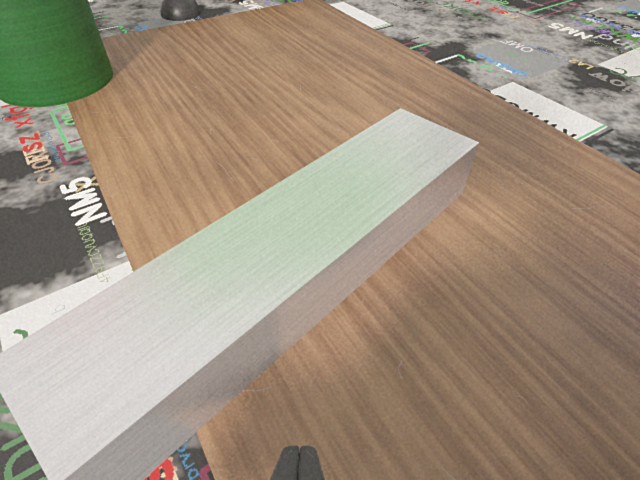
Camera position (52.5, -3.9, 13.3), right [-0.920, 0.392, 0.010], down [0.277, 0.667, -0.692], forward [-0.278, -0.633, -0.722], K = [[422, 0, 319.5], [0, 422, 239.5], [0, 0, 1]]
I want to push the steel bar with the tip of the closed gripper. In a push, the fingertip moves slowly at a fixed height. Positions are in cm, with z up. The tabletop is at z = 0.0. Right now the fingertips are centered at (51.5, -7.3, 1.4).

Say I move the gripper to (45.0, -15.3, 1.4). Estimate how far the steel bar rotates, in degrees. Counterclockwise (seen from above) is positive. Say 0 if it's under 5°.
10
